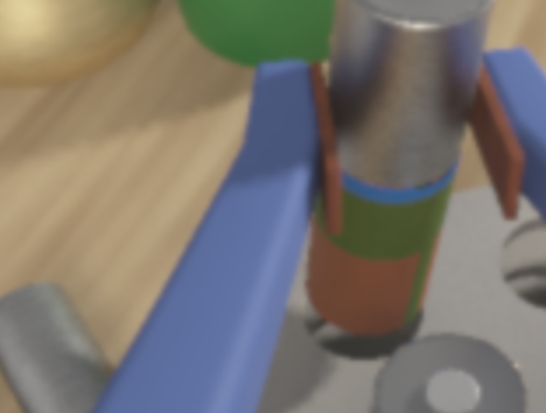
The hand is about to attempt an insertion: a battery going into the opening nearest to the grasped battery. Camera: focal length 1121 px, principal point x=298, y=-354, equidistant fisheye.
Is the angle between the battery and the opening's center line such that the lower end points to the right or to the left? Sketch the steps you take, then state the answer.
Lower end at x=365, y=286
50 mm back along its center line: x=404, y=62
If it were straight, that would be at x=387, y=80
The difference has a component of 15.1 px to the right
At about 8.32 px/mm, that's 15.1 / 8.32 = 1.8 mm
Its upper end leans asin(1.8 / 50) = 2° that way, so its lower end points to the left
So: left

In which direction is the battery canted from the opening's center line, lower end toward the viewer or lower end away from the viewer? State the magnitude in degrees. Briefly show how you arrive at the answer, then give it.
If it were straight, the battery would be seen about 30° from end-on
It's seen about 34° from end-on
Its upper end leans 34 - 30 = 4° away from the viewer, so its lower end points toward the viewer
So: toward, 4°

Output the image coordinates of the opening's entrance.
x=362, y=309

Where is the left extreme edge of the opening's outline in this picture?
x=302, y=303

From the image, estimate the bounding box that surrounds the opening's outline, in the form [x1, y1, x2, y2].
[301, 260, 423, 360]

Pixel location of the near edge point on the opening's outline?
x=356, y=360

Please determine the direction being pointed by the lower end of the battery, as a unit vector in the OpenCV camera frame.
[-0.05, 0.91, 0.41]

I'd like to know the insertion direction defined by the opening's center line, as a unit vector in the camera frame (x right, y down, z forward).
[-0.01, 0.89, 0.46]

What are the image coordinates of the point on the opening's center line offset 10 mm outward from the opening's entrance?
x=366, y=278

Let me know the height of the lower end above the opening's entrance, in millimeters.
7.4 mm

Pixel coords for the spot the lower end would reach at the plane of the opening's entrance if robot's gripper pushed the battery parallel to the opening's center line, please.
x=363, y=309
